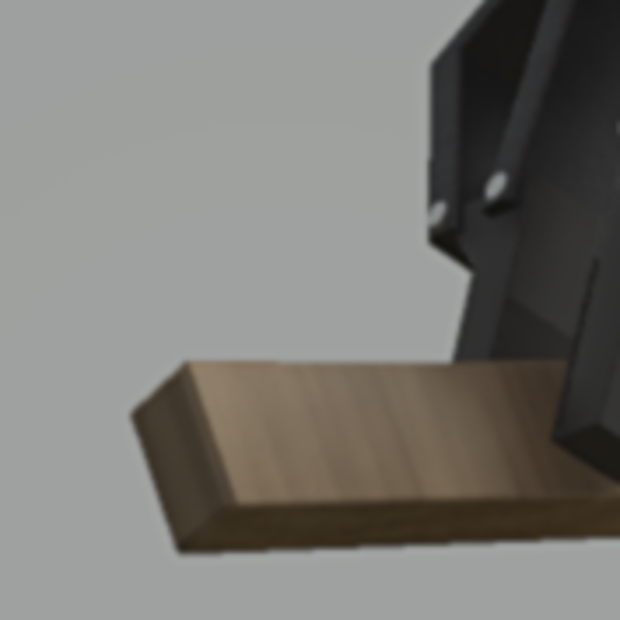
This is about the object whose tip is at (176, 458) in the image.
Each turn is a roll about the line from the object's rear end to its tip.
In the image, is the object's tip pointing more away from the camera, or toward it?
toward

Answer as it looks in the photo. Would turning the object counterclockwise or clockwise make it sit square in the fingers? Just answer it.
clockwise

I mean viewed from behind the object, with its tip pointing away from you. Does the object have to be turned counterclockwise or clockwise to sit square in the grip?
counterclockwise

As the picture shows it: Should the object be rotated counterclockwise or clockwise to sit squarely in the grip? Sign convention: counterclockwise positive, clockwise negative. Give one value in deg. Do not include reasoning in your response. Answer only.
-14
